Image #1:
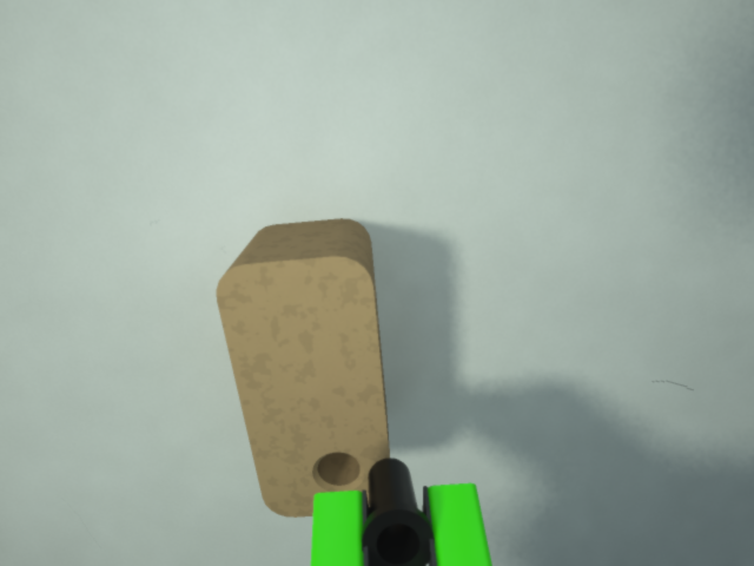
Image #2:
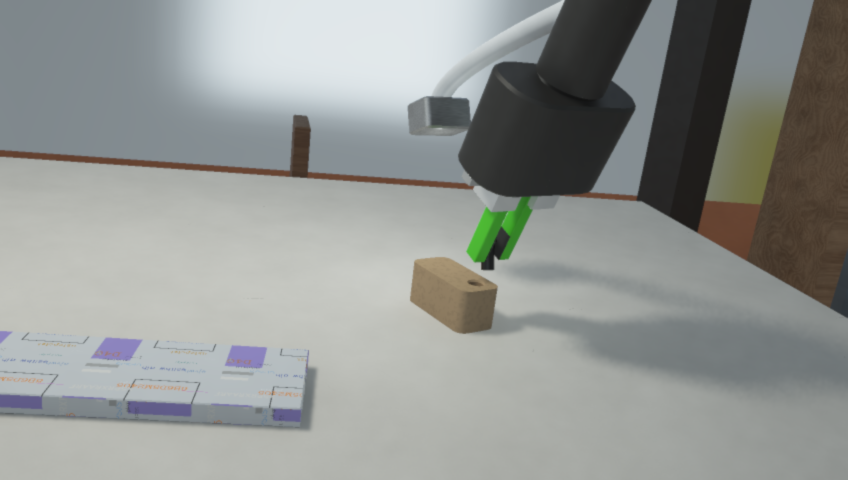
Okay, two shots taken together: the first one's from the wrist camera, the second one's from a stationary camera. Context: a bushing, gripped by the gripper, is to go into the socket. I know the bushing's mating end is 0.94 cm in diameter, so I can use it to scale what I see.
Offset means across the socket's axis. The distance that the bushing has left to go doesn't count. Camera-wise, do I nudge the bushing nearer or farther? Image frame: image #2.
nearer
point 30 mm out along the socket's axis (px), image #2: [482, 241]
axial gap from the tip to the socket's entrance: 6.9 mm
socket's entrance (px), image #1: [338, 472]
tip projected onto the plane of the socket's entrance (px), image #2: [486, 279]
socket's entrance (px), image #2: [476, 282]
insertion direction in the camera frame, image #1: [0.00, -0.37, 0.93]
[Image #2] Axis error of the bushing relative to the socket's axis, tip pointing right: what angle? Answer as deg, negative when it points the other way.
8
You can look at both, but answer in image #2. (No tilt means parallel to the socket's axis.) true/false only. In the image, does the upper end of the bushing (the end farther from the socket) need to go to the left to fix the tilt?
false
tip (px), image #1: [389, 478]
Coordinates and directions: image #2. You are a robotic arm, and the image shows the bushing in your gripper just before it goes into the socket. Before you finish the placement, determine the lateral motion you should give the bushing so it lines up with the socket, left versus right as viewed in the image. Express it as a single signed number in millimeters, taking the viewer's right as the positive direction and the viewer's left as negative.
-6.5 mm
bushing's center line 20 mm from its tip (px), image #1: [397, 539]
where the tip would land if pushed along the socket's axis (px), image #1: [387, 455]
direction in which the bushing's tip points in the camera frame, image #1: [-0.03, -0.10, 0.99]
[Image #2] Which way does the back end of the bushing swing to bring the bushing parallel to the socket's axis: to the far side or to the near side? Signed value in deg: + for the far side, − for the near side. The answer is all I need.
-13
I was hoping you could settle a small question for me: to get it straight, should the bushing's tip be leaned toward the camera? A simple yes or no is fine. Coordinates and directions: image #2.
No
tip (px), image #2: [487, 269]
